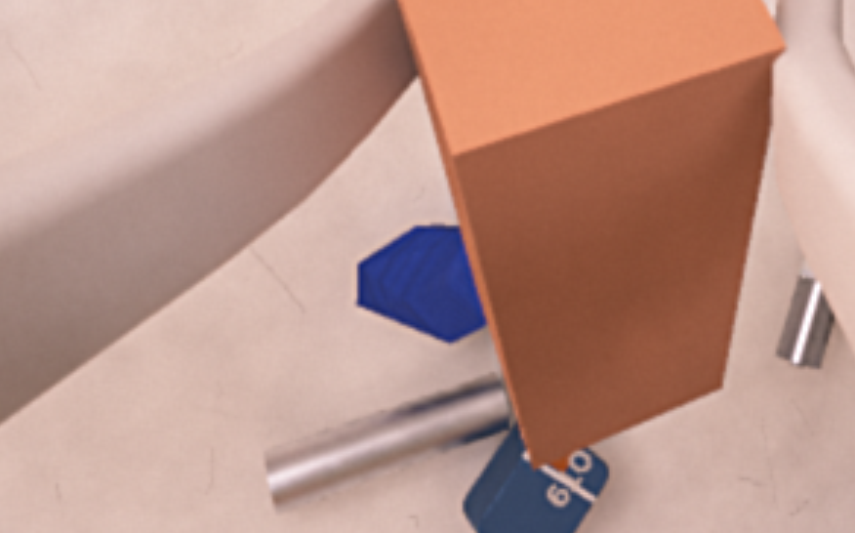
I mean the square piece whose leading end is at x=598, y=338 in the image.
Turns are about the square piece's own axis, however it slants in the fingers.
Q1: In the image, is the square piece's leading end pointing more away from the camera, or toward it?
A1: Away
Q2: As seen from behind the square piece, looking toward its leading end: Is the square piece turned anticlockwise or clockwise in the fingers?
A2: Anticlockwise
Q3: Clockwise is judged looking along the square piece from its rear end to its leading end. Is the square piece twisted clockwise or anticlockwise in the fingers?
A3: Anticlockwise
